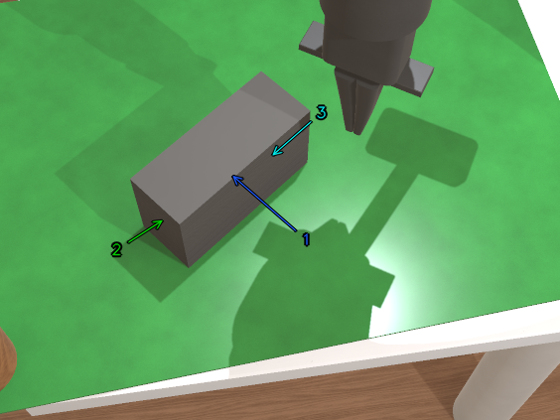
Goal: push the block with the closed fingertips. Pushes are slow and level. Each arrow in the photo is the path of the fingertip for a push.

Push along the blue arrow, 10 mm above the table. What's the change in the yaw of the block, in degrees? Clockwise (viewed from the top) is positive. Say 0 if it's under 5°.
-22
